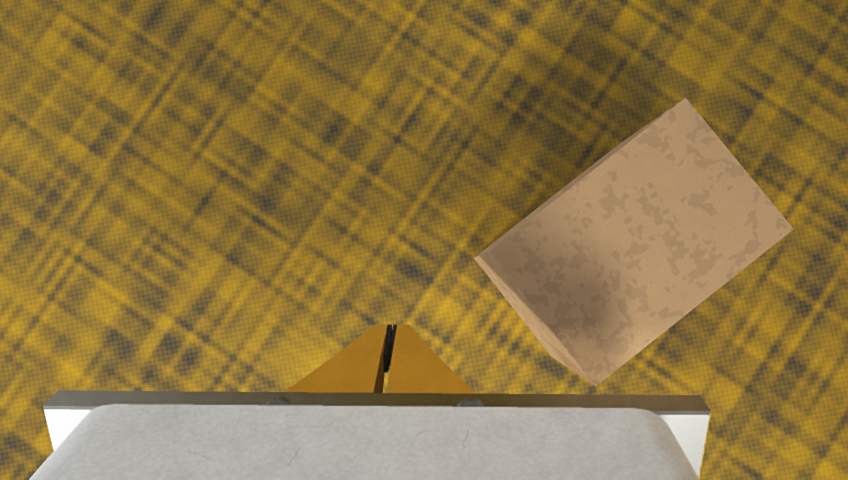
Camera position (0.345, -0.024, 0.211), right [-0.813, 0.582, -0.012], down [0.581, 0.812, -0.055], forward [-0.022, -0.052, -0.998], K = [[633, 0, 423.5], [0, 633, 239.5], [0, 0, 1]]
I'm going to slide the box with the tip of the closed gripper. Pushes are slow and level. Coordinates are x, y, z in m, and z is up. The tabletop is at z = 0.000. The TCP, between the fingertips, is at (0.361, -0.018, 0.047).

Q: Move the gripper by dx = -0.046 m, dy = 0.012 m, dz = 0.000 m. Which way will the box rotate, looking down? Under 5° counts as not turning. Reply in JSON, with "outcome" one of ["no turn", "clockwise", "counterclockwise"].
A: {"outcome": "no turn"}

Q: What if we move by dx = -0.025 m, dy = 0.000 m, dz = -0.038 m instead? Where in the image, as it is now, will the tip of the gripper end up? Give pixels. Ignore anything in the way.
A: (464, 275)

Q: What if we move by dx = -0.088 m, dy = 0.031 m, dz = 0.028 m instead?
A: (802, 220)
